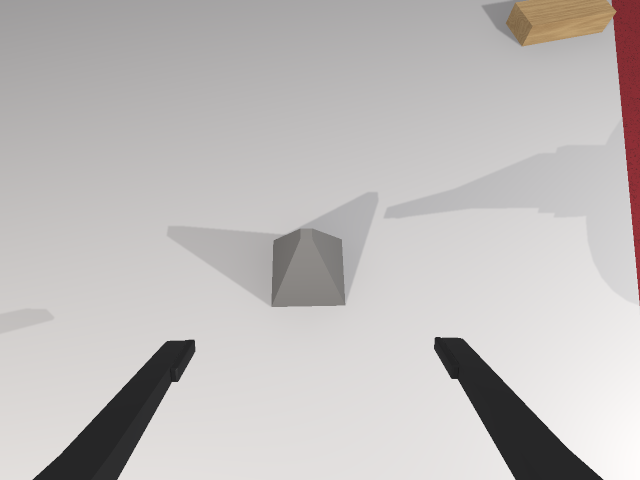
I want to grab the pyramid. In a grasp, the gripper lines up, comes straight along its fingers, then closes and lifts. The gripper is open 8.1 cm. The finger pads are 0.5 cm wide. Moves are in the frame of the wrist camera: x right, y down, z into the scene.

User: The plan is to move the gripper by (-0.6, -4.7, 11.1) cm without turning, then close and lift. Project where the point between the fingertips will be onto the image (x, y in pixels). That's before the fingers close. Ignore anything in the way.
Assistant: (307, 221)

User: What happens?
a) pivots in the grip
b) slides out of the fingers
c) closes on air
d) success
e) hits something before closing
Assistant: b

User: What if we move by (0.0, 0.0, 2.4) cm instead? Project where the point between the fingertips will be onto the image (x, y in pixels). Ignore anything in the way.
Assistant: (315, 328)

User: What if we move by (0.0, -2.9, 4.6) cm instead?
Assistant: (316, 252)

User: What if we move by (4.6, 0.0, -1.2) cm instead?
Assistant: (463, 353)
